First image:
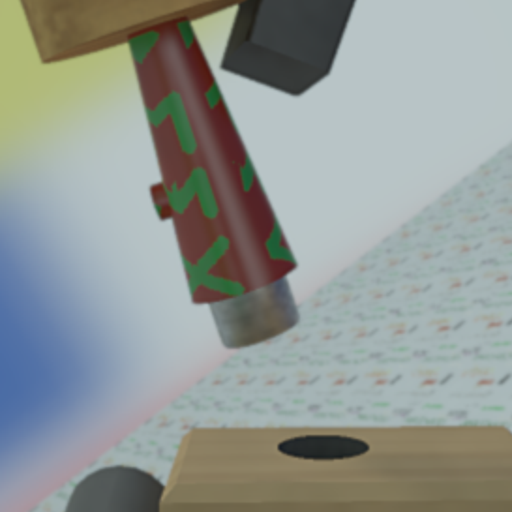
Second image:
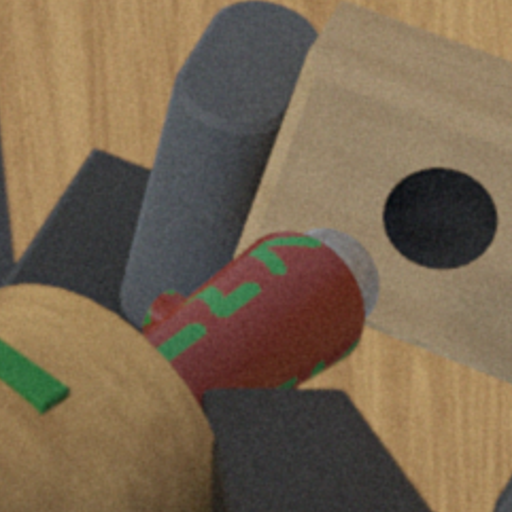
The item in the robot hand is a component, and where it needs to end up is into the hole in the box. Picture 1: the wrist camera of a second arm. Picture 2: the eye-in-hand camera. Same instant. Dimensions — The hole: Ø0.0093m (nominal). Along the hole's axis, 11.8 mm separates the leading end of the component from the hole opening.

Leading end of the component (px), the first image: [262, 332]
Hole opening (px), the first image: [323, 446]
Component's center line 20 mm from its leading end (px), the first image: [196, 141]
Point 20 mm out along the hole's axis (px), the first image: [323, 247]
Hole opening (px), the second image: [439, 219]
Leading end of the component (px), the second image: [334, 276]
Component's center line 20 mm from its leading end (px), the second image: [185, 380]
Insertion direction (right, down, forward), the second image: [0.33, -0.48, 0.81]
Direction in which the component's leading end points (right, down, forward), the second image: [0.62, -0.38, 0.69]
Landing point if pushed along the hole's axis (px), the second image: [360, 213]
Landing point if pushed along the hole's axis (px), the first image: [261, 453]
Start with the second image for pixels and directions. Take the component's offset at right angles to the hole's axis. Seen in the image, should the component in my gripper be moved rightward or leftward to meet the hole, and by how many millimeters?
Rightward, 6.3 mm
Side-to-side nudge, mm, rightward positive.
6.3 mm
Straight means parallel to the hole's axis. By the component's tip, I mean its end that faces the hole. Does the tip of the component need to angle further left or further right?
Further left
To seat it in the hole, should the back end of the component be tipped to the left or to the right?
right
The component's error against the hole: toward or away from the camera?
Away
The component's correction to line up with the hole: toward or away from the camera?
Toward
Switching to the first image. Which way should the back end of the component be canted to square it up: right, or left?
It should be canted right.
